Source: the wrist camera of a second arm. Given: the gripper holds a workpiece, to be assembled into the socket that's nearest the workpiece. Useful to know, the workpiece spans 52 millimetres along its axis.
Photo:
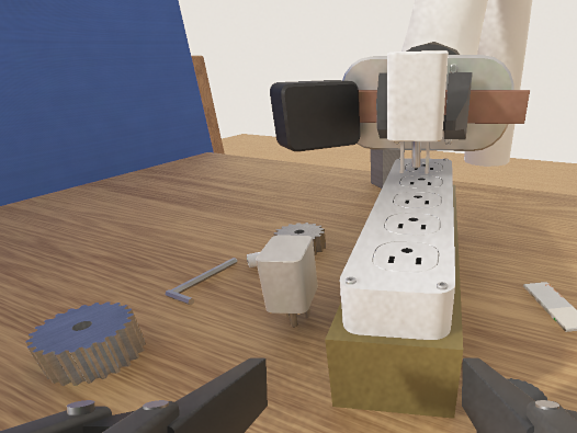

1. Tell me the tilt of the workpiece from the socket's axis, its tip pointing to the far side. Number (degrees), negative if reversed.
0

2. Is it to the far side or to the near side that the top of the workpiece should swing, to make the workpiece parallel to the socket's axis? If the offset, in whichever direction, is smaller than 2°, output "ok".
ok

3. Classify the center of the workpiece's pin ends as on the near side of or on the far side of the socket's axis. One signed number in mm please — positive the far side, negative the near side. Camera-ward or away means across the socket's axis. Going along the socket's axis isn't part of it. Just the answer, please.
0.0
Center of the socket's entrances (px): (412, 223)
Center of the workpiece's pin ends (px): (415, 169)
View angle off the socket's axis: 69°
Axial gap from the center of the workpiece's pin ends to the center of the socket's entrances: 29.2 mm
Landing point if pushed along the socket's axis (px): (413, 223)
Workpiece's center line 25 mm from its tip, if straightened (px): (416, 117)
